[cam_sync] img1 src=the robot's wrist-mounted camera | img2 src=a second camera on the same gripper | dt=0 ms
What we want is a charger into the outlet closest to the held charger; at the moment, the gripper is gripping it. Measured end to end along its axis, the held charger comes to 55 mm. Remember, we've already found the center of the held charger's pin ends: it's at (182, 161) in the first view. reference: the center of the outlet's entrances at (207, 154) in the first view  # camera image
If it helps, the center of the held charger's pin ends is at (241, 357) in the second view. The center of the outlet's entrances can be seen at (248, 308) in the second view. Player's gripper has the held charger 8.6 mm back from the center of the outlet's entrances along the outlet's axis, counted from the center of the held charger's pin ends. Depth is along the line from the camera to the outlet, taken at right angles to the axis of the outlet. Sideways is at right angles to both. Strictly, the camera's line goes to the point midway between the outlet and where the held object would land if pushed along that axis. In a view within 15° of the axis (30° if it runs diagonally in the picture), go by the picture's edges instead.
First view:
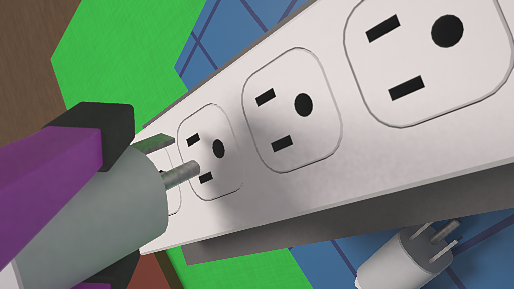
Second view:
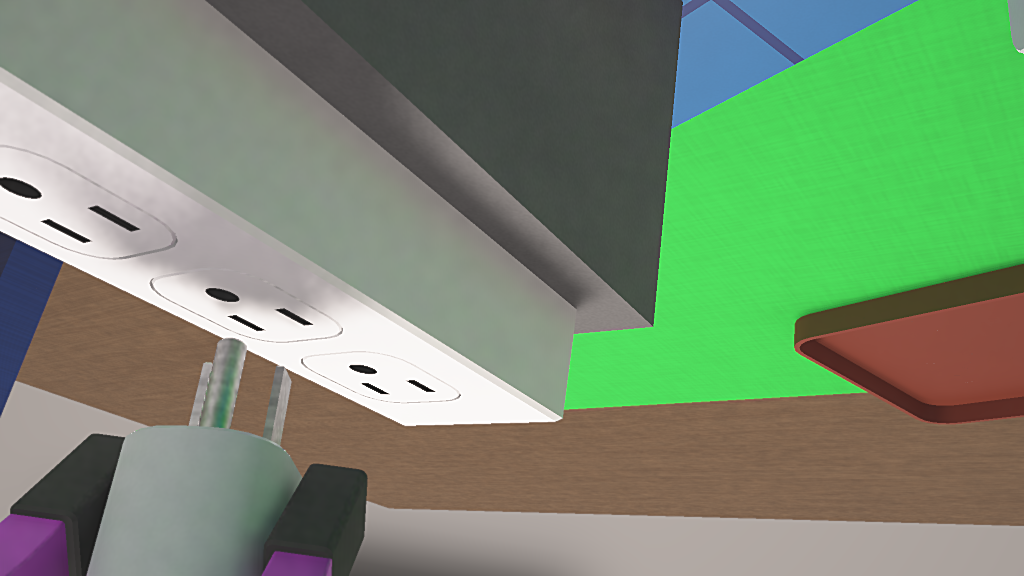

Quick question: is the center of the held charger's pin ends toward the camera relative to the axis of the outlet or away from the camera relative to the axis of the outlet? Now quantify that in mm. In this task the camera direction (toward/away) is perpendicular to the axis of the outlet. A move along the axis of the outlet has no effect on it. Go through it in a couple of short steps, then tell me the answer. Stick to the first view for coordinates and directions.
The first view: tip at (182, 161), outlet at (207, 154)
The second view: tip at (241, 357), outlet at (248, 308)
Let g be the gap along the axis, d the offset away from the first view's camera, and s the offset downward in the first view
s ≈ 0.2 mm
In the first view it looks 7.9 mm out along the axis: 0.81 g + 0.59 d = 7.9
In the second view it looks 1.3 mm across the axis (right is positive): 0.72 d + 0.69 s = 1.3
Solving: g = 8.6 mm, d = 1.6 mm
Answer: away, 1.6 mm

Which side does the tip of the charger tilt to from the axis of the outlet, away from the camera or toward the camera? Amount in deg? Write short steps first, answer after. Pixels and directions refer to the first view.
If it were straight, the charger would be seen about 57° from end-on
It's seen about 55° from end-on
Its tail end leans 57 - 55 = 2° toward the camera, so its tip points away from the camera
Answer: away, 2°

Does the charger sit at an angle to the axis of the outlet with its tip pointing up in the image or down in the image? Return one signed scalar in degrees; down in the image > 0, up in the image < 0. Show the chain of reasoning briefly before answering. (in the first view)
Tip at (182, 161)
30 mm back along its center line: (91, 202)
If it were straight, that would be at (83, 185)
The difference has a component of 18.2 px down in the image
At about 4.0 px/mm, that's 18.2 / 4.0 = 4.6 mm
Its tail end leans asin(4.6 / 30) = 9° that way, so its tip points up in the image
Answer: -9

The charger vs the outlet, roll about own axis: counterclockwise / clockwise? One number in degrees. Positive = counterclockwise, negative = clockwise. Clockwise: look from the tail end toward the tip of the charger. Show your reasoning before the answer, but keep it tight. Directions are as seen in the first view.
Across its tip, its midline runs from (180, 139) to (183, 182)
Matched to the outlet, that would run from (171, 139) to (192, 182)
So it's rolled about 34° clockwise
Answer: -34
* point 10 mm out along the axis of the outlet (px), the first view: (181, 160)
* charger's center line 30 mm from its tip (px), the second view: (204, 531)
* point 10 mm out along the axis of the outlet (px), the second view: (232, 362)
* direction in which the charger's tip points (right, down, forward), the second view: [0.03, -0.86, 0.51]
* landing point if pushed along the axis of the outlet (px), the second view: (255, 312)
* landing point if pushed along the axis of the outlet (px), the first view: (205, 155)
